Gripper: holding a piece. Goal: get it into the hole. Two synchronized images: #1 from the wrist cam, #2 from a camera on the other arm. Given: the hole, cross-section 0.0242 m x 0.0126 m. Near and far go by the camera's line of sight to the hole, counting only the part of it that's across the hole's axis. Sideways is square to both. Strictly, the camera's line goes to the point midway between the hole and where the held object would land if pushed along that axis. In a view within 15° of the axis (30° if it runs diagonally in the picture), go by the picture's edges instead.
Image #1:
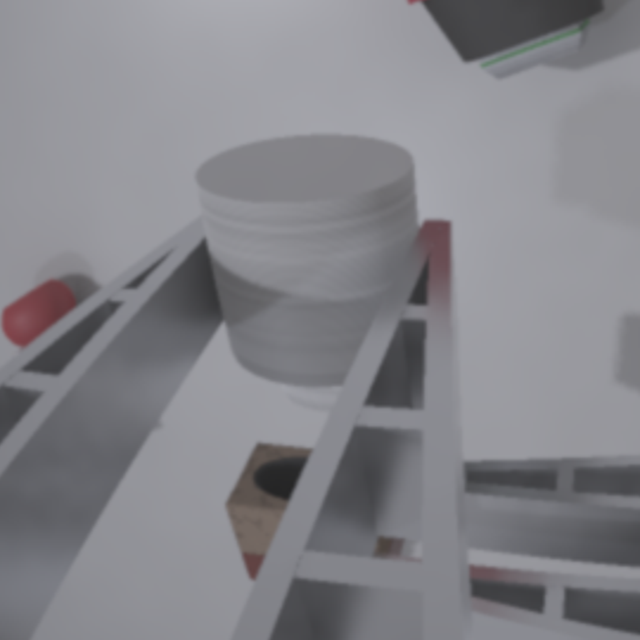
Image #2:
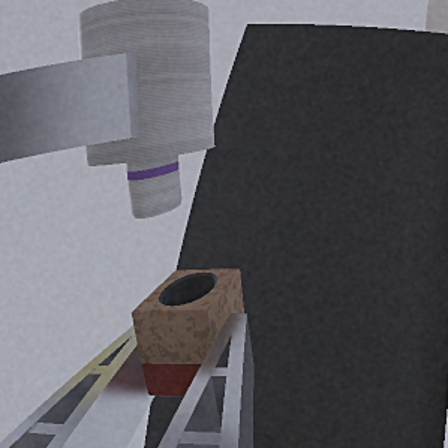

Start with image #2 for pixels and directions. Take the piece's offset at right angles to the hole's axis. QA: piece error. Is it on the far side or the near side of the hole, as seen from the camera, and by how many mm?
Near side, 9 mm

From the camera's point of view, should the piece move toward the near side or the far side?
Toward the far side.

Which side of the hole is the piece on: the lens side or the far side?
the lens side

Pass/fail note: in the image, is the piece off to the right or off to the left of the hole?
Off to the left

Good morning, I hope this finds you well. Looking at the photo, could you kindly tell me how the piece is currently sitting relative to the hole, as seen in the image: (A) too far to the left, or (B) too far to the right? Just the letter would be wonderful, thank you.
A
